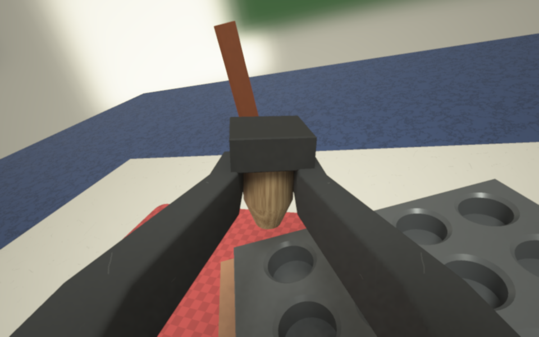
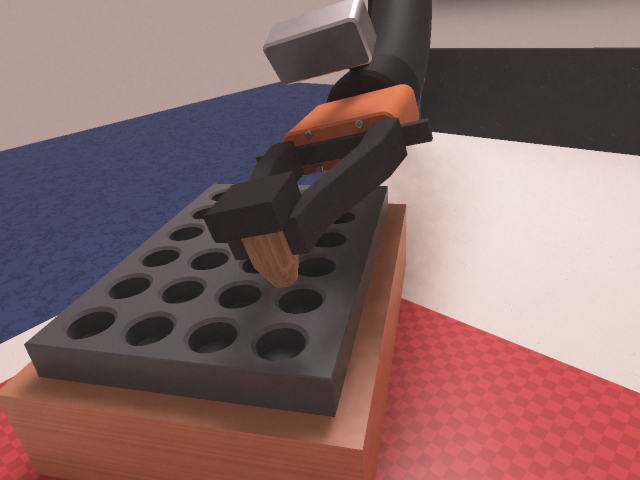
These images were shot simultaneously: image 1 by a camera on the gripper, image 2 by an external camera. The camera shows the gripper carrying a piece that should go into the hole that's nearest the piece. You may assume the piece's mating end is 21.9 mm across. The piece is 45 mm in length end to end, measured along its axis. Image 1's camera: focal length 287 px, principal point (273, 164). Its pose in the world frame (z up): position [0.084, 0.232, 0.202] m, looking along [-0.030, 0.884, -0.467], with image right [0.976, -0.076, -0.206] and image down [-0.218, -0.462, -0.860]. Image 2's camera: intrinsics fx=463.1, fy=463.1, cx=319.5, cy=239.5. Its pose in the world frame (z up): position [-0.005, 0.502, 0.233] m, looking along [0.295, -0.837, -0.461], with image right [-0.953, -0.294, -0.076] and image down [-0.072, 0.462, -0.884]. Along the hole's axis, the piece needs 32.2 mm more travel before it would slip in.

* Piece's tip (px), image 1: (268, 221)
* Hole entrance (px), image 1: (289, 260)
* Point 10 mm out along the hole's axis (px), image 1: (286, 246)
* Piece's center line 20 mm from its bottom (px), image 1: (268, 182)
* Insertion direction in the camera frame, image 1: [0.21, 0.86, 0.47]
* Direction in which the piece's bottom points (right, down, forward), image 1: [-0.01, 0.92, 0.40]
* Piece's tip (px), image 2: (285, 280)
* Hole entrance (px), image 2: (280, 340)
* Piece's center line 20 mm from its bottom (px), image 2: (270, 243)
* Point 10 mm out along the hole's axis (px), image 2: (277, 324)
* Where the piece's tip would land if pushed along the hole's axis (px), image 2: (293, 335)
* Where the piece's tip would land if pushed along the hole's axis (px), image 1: (281, 269)

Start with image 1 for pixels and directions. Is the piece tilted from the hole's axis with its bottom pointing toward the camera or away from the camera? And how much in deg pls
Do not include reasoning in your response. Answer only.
2.7° toward

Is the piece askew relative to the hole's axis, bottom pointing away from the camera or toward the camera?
Toward

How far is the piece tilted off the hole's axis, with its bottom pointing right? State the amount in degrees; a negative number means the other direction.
-13.2

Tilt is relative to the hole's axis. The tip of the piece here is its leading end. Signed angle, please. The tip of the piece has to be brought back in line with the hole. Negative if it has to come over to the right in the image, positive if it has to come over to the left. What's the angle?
-13.2°

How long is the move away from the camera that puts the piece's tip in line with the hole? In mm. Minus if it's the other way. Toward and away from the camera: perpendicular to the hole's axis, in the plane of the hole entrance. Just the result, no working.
4.8

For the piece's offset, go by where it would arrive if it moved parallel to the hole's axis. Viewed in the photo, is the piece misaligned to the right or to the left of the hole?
Left

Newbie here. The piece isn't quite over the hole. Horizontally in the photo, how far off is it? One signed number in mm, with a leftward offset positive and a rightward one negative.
+5.3 mm

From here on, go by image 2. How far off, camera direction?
2.6 mm too far from the camera.
